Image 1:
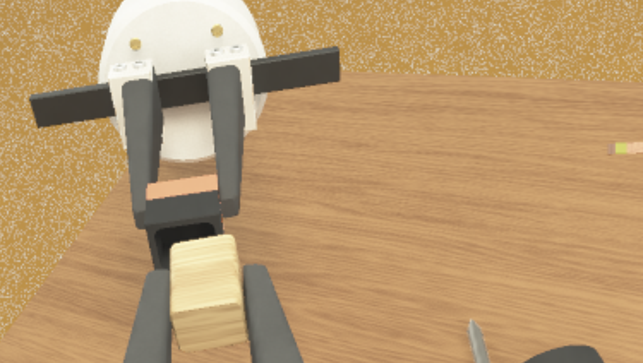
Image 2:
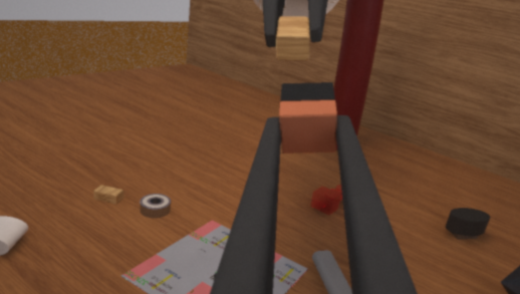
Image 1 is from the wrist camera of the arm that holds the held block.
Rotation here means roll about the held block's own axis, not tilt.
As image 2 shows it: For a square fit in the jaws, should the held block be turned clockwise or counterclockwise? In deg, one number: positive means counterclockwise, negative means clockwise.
8
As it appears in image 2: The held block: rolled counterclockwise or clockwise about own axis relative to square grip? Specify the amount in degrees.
Clockwise, 8°
